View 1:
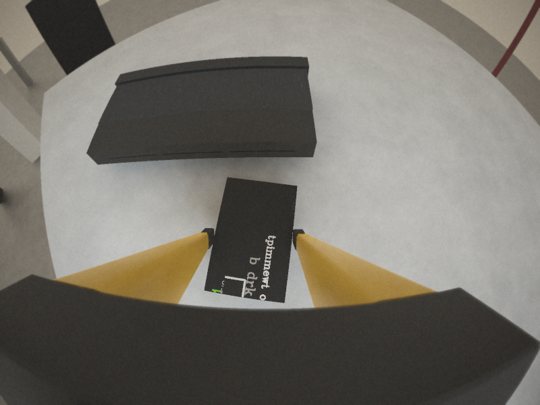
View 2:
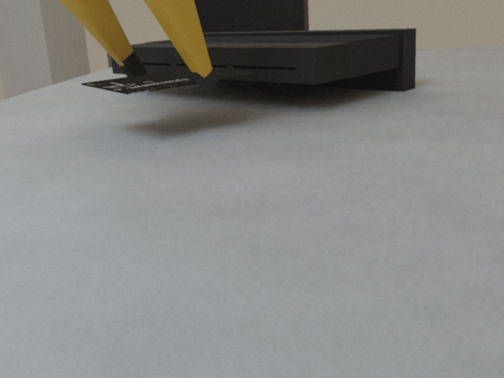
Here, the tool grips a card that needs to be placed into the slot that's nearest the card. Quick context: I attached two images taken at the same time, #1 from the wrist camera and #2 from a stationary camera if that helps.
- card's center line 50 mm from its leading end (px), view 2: (161, 80)
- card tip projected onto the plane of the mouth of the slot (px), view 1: (262, 149)
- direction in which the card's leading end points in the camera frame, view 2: [0.77, -0.23, 0.60]
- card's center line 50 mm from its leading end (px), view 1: (251, 245)
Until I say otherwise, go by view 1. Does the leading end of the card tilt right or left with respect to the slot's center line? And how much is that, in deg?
right, 7°
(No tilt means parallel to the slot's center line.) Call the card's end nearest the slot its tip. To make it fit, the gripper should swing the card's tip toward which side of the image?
Left
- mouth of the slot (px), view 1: (262, 151)
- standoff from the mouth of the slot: 29.5 mm
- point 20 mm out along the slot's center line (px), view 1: (262, 172)
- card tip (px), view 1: (261, 181)
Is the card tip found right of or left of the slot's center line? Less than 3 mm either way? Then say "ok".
ok
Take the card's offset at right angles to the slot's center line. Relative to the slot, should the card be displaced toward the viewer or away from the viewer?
Away from the viewer
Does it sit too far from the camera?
No.
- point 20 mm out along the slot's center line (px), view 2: (241, 71)
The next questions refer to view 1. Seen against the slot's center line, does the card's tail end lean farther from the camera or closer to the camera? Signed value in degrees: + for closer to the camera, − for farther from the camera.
0
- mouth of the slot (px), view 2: (263, 67)
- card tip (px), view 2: (231, 69)
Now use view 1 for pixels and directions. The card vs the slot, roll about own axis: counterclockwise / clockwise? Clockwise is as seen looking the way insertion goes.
clockwise
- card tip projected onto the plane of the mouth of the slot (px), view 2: (262, 64)
